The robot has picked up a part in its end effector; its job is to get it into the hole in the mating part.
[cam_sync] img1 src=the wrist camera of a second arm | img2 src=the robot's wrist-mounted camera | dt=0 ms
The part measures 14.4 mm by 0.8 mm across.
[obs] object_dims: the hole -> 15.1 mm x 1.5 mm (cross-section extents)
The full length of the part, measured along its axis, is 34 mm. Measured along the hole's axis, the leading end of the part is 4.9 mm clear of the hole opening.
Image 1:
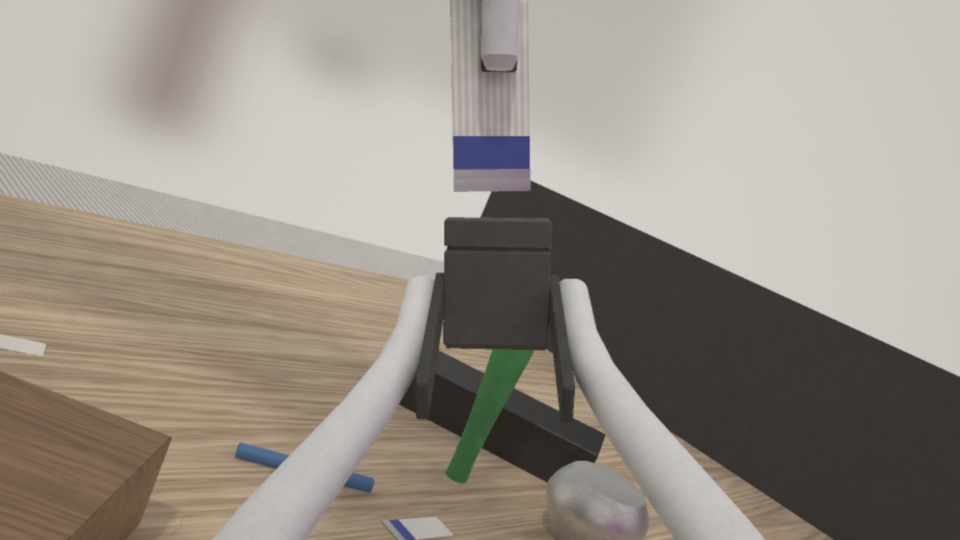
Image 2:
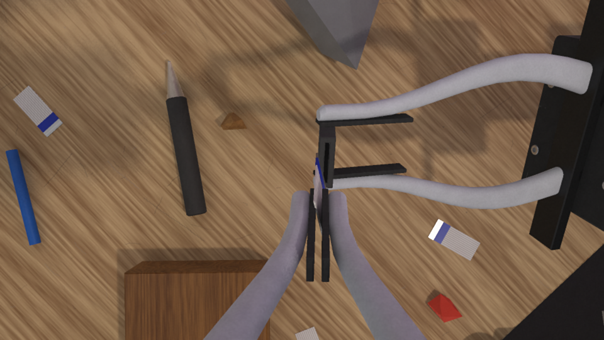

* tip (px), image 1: (492, 191)
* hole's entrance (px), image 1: (498, 218)
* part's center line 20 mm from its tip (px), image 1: (490, 80)
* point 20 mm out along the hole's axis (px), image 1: (500, 106)
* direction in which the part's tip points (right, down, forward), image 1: [0.02, 0.99, 0.11]
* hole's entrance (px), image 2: (326, 163)
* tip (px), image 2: (321, 171)
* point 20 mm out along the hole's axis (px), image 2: (326, 187)
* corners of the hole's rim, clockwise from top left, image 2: (325, 143), (329, 143), (327, 183), (322, 182)
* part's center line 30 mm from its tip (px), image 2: (319, 216)
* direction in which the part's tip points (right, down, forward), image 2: [0.05, -0.43, 0.90]
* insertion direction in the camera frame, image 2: [0.04, -0.40, 0.92]
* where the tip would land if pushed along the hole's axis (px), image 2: (321, 166)
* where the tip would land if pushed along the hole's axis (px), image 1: (491, 217)

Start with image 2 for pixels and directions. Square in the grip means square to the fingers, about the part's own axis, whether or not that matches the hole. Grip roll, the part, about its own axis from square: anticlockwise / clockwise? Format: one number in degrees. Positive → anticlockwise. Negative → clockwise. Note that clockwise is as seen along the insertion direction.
13

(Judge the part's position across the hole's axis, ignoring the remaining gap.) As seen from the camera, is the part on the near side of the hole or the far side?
far

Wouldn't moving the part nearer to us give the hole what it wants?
Yes

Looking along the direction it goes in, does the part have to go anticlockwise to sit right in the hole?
No

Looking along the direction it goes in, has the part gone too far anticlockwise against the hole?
Yes

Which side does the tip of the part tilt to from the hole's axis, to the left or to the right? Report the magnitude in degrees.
right, 1°

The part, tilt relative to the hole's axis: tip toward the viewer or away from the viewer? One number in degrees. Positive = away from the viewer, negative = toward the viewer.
-2

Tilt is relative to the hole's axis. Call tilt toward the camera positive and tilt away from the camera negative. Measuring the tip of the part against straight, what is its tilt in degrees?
+2°
